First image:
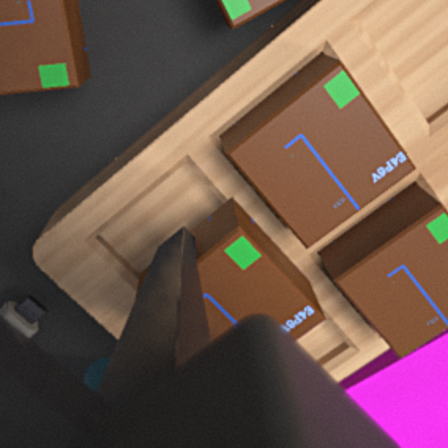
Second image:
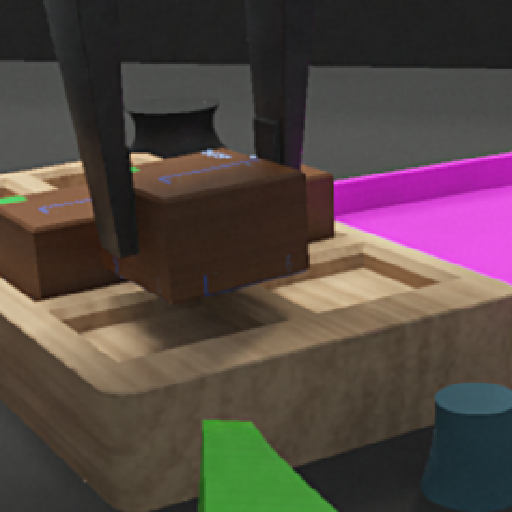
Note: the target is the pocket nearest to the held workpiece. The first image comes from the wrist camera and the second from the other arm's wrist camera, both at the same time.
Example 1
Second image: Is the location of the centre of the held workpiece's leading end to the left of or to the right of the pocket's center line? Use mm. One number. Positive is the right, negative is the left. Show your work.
Leading end at (204, 270), pocket at (163, 315)
Gap along the axis ≈ 5.7 mm
Pushed straight in, it lands at (205, 296)
Its miss has a component of 43.4 px to the right
Scale that way ≈ 4.81 px/mm
Offset = 43.4 / 4.81 = 9.0 mm
Answer: +9.0

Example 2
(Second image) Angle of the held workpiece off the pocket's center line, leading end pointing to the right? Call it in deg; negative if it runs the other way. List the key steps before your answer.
Leading end at (204, 270)
20 mm back along its center line: (196, 176)
If it were straight, that would be at (197, 176)
The difference has a component of 0.9 px to the left
At about 4.91 px/mm, that's 0.9 / 4.91 = 0.2 mm
Its tail end leans asin(0.2 / 20) = 1° that way, so its leading end points to the right
Answer: +1

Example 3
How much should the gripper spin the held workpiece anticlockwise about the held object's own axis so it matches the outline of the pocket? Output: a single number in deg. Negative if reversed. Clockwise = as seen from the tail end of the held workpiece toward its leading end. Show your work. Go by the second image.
Across its leading end, its midline runs from (138, 286) to (266, 256)
Matched to the pocket, that would run from (137, 285) to (267, 256)
So it's rolled about 2° anticlockwise
Answer: -2

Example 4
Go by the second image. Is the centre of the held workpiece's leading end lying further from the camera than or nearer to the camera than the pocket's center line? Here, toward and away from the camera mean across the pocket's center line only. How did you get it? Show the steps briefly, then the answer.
The second image: leading end at (204, 270), pocket at (163, 315)
The first image: leading end at (225, 275), pocket at (180, 246)
Let g be the gap along the axis, d the offset away from the second image's camera, and s the offset to the right in the second image
s ≈ 9.0 mm
In the second image it looks 8.6 mm out along the axis: 0.95 g + 0.32 d - 0.01 s = 8.6
In the first image it looks 12.4 mm across the axis (right is positive): 0.96 d + 0.29 s = 12.4
Solving: g = 5.7 mm, d = 10.2 mm
Answer: further

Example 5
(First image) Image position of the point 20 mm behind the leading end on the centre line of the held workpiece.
(230, 315)

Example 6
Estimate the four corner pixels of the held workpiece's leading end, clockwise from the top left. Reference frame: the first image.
(144, 272), (231, 199), (304, 278), (219, 343)

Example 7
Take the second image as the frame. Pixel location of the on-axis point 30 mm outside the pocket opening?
(150, 168)

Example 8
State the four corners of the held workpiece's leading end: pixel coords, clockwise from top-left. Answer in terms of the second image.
(106, 269), (230, 241), (305, 272), (173, 304)

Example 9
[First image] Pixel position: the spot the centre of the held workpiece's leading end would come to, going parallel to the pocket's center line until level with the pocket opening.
(223, 265)
